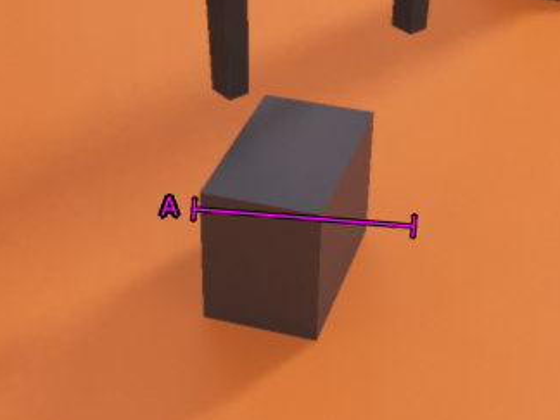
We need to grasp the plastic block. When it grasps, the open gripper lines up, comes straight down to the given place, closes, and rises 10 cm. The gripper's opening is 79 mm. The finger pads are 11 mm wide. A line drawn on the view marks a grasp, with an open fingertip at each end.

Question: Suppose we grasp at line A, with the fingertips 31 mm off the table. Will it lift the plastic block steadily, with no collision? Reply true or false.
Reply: true
